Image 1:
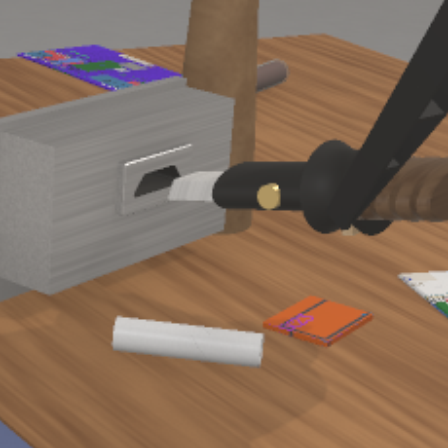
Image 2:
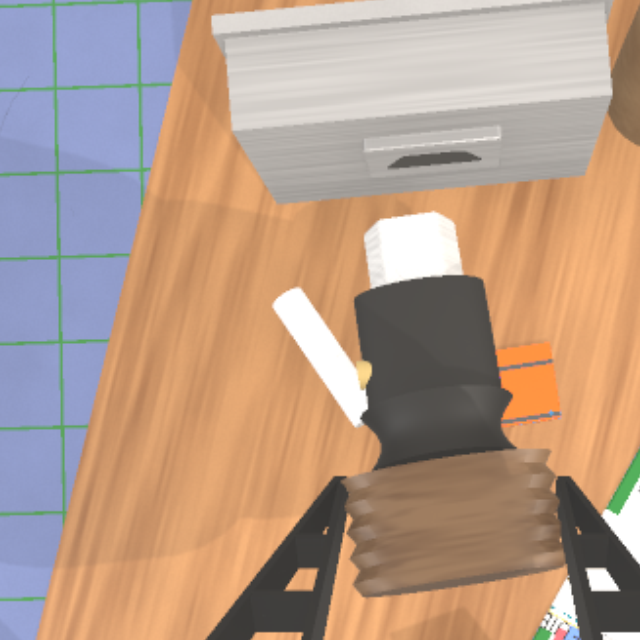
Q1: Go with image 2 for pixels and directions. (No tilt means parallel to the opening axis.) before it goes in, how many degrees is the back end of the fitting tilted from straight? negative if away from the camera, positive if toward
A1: +12°

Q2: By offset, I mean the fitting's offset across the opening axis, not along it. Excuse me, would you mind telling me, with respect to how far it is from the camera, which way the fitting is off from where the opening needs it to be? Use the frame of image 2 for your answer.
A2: Too near the camera

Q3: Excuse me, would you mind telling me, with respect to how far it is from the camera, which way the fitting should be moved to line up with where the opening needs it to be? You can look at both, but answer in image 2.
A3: Farther from the camera

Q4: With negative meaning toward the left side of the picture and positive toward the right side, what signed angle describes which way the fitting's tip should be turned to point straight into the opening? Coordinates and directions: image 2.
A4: +4°

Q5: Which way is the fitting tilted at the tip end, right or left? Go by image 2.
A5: Left

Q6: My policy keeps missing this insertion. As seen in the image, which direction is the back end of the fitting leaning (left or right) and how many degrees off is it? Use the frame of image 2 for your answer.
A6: Right, 4 degrees

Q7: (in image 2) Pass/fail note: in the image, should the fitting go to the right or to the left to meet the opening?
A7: To the right

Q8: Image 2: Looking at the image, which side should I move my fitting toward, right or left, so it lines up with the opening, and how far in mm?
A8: Right, 8.3 mm
